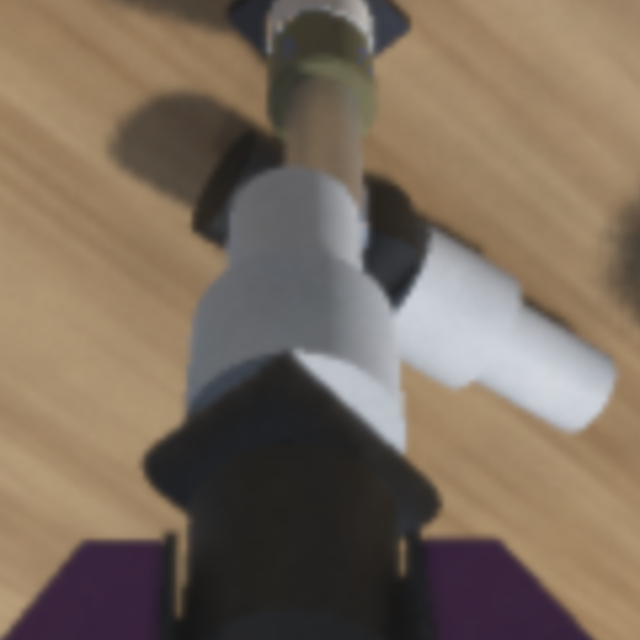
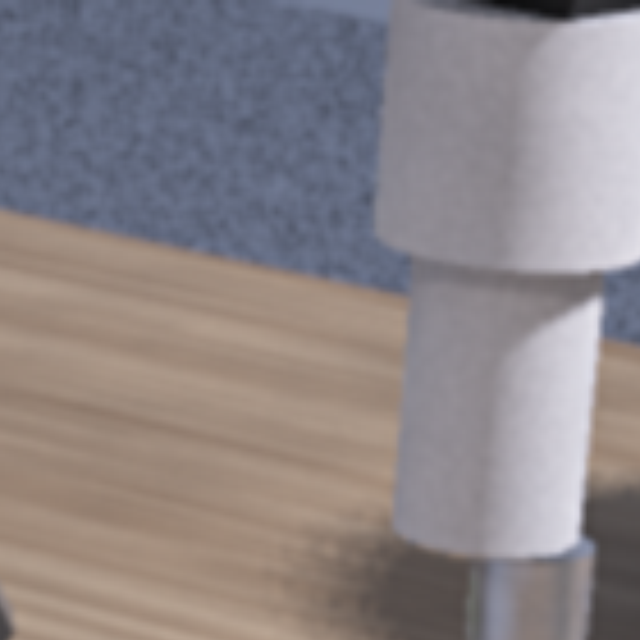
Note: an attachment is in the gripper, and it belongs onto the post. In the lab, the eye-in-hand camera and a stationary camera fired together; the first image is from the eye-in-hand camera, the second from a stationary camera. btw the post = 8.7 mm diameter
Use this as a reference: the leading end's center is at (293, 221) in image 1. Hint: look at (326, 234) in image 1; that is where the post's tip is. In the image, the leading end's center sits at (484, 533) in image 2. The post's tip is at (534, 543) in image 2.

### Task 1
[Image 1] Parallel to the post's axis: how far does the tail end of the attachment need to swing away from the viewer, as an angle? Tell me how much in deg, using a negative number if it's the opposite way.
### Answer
0
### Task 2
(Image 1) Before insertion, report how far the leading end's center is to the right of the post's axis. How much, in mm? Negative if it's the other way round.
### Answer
-3.3
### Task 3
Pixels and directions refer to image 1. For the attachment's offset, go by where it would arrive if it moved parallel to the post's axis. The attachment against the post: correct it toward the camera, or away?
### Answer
away
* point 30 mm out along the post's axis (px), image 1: (330, 407)
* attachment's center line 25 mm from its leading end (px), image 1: (293, 360)
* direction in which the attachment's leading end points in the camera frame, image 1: [0.04, -0.53, 0.85]
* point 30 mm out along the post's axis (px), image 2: (574, 116)
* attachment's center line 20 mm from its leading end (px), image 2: (509, 254)
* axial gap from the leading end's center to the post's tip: 0.2 mm
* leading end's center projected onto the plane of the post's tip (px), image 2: (484, 535)
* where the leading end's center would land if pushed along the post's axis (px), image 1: (293, 220)
